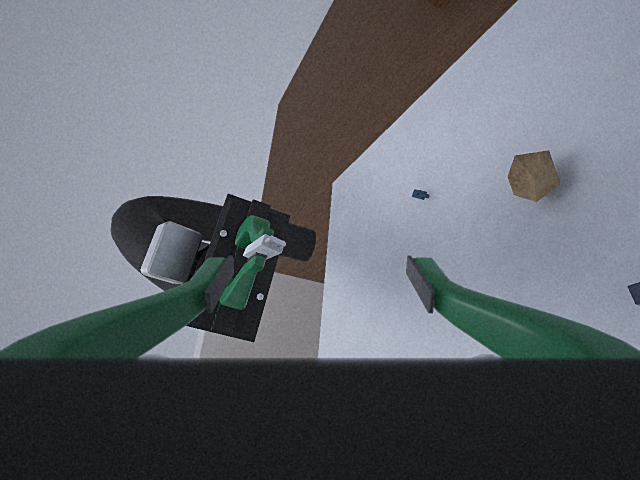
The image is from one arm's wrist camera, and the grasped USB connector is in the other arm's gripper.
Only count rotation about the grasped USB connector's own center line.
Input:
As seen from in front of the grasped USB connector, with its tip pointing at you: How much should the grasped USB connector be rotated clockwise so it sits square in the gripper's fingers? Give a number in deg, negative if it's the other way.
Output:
-5.0
